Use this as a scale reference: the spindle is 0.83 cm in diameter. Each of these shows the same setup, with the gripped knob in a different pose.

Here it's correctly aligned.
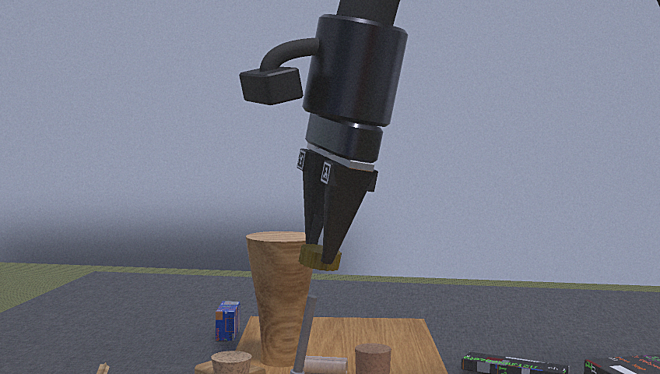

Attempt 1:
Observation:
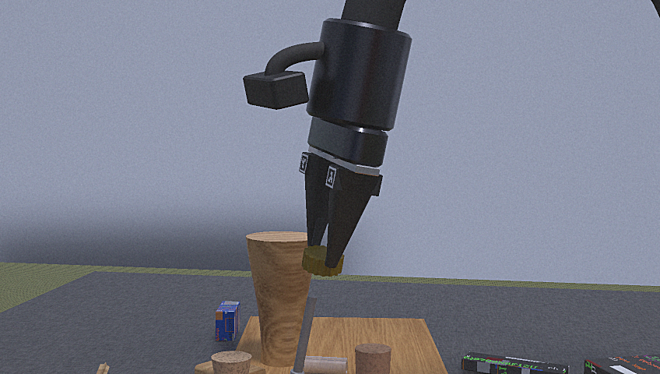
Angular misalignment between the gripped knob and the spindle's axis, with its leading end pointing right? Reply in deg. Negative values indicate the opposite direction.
2
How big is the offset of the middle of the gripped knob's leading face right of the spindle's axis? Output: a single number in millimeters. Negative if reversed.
3.1
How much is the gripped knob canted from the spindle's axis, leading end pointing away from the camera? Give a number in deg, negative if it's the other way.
10
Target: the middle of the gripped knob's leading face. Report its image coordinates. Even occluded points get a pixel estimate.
(321, 268)

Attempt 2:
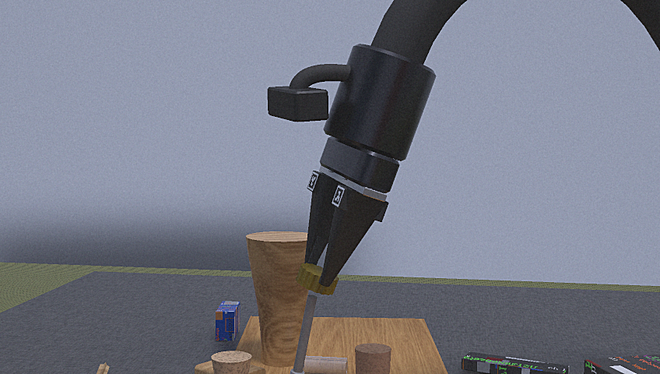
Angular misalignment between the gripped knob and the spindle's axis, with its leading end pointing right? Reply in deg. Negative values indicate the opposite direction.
-10
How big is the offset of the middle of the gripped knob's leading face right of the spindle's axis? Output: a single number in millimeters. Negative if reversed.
0.1
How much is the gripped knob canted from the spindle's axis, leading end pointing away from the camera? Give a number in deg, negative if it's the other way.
1
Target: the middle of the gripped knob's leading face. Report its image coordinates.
(314, 286)

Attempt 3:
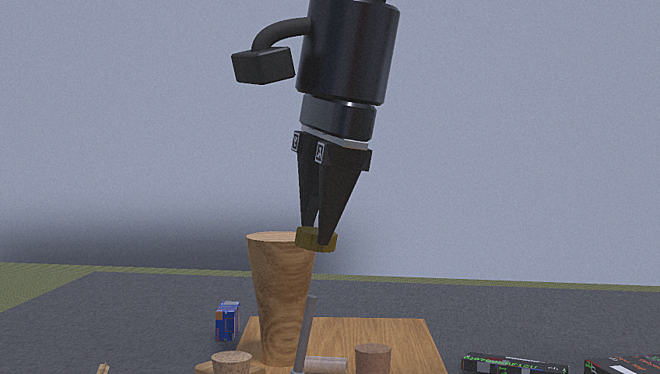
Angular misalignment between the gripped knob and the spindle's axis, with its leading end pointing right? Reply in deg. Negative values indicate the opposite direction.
1
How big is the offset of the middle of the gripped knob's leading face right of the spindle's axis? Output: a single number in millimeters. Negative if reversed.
-6.0
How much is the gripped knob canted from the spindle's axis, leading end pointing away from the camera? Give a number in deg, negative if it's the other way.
0
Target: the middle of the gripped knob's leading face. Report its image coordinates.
(314, 247)

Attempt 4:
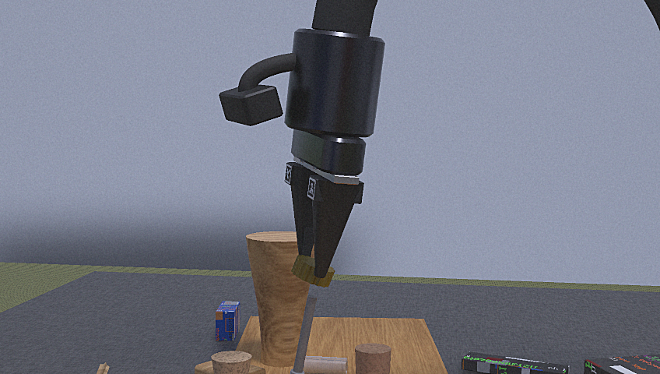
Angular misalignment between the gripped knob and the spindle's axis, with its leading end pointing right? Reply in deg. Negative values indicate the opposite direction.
-11
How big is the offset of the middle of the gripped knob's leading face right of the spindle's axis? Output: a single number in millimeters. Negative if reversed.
-4.8
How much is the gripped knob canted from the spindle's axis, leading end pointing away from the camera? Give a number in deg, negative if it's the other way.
0
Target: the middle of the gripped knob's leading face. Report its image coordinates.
(310, 278)

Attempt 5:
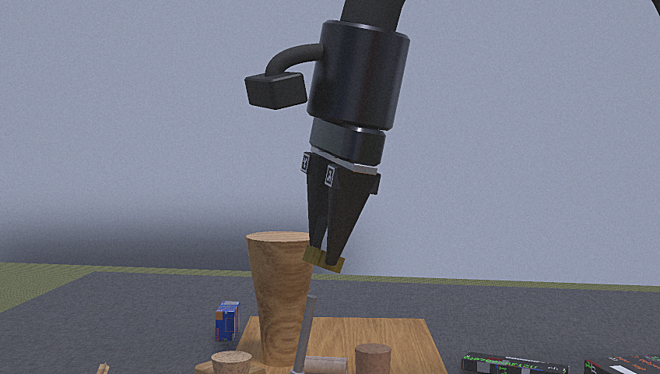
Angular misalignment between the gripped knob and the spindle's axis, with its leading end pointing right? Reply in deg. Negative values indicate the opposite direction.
-9
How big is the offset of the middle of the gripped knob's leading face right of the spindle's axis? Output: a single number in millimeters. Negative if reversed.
2.1
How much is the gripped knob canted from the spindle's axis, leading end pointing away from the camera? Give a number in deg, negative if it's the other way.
-12
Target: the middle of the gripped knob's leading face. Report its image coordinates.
(320, 266)

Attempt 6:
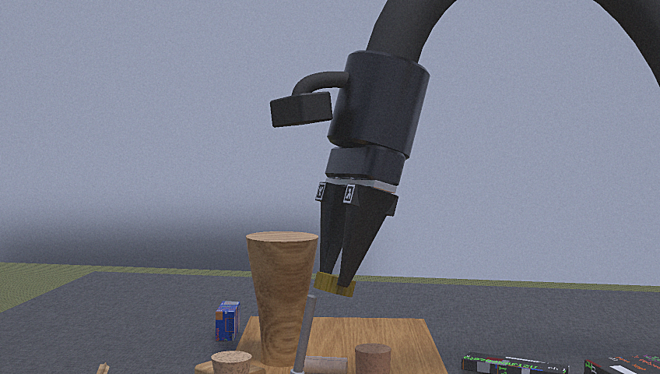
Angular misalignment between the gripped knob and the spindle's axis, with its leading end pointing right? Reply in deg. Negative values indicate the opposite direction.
-3
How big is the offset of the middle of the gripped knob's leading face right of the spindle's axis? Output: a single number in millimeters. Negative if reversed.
16.0
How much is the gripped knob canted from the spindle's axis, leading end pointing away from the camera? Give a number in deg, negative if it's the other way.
-12
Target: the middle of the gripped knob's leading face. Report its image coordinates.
(332, 292)
